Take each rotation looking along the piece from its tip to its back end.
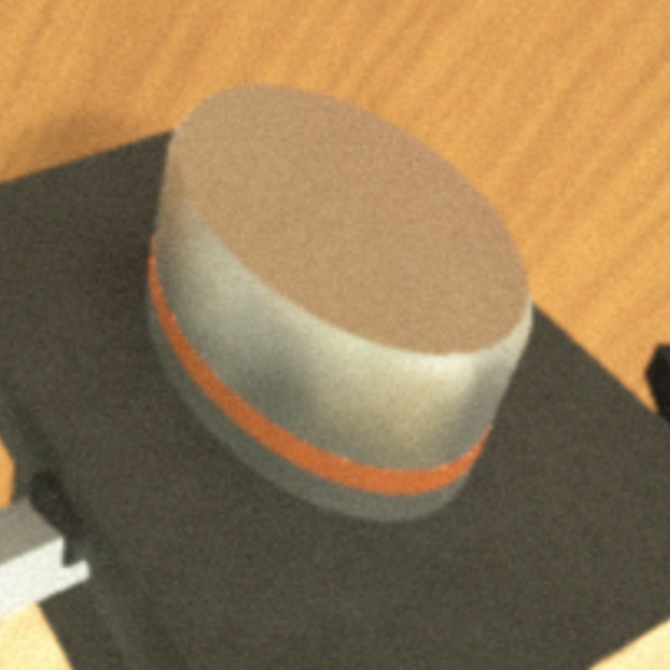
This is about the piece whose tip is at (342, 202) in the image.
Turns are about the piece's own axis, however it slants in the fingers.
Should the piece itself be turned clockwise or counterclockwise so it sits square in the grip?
Clockwise
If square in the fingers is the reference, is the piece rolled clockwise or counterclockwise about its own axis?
Counterclockwise
